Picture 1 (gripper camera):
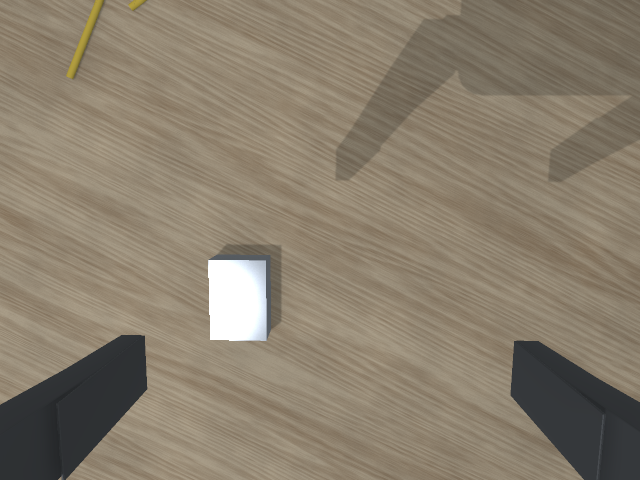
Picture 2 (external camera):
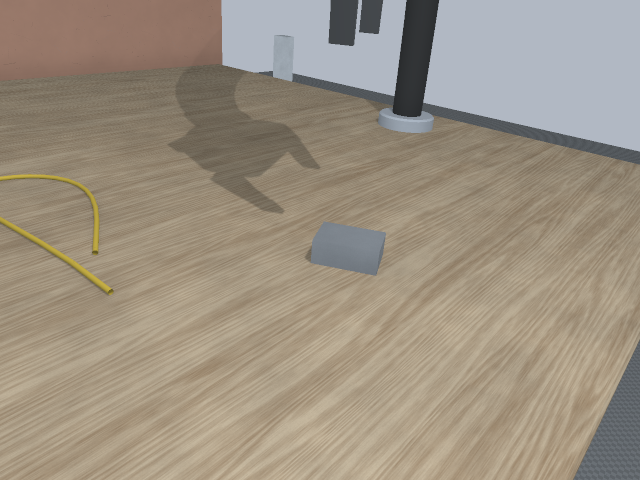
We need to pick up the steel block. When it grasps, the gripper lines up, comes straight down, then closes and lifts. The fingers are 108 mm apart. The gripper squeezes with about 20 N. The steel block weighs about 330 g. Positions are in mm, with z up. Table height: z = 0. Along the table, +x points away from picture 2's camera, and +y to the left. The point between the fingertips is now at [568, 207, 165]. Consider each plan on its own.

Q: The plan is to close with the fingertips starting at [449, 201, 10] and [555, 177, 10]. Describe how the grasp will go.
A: It's held firmly, and lifts cleanly.

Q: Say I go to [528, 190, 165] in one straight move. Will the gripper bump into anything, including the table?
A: No

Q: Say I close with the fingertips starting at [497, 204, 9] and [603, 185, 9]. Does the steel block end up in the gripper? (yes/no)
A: no

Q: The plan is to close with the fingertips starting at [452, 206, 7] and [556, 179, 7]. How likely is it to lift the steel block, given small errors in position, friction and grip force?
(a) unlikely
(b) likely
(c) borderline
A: b

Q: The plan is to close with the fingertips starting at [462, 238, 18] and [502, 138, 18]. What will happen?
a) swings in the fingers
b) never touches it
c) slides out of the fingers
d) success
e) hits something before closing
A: c

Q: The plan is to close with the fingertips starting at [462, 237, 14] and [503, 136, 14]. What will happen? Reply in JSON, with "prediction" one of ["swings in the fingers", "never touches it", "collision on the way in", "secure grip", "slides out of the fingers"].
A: {"prediction": "slides out of the fingers"}

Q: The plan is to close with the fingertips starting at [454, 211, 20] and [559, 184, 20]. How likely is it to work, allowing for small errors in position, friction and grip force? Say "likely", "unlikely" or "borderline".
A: borderline

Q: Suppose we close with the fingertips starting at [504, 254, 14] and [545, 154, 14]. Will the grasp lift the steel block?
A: No

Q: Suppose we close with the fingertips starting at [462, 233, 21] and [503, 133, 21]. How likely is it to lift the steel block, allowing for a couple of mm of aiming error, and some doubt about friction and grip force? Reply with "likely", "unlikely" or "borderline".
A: unlikely
